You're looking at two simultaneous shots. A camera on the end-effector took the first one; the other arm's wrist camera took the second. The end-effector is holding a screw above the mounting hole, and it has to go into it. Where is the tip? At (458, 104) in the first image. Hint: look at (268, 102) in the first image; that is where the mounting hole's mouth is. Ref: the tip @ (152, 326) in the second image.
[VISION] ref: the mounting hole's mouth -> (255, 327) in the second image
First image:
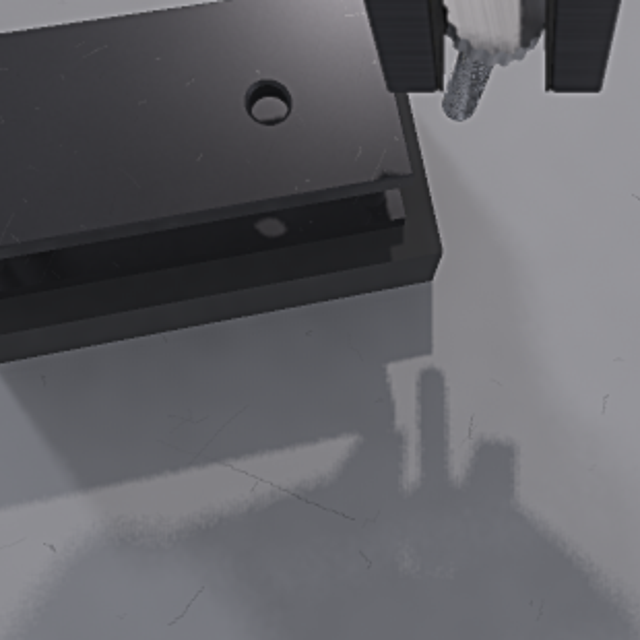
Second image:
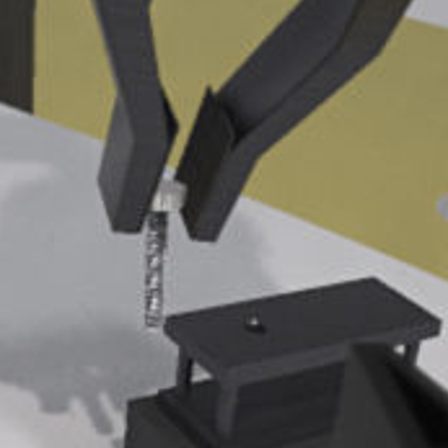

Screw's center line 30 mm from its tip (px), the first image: (484, 34)
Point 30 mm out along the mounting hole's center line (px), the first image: (254, 21)
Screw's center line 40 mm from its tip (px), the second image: (159, 191)
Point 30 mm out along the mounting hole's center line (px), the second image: (267, 232)
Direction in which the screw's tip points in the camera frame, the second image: [0.01, 0.89, 0.45]
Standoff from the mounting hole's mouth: 2.8 mm
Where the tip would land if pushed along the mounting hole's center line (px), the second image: (152, 335)
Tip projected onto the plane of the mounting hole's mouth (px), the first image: (456, 110)
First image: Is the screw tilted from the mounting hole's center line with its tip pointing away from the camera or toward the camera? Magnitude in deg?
Away, 2°
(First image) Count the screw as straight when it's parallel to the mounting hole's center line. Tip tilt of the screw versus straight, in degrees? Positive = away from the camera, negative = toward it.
+2°
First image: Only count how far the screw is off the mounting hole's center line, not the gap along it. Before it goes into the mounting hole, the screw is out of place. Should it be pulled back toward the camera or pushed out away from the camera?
Pulled back
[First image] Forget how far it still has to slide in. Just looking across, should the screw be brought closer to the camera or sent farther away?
closer
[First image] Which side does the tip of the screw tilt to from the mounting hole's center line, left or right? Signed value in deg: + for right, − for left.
-1
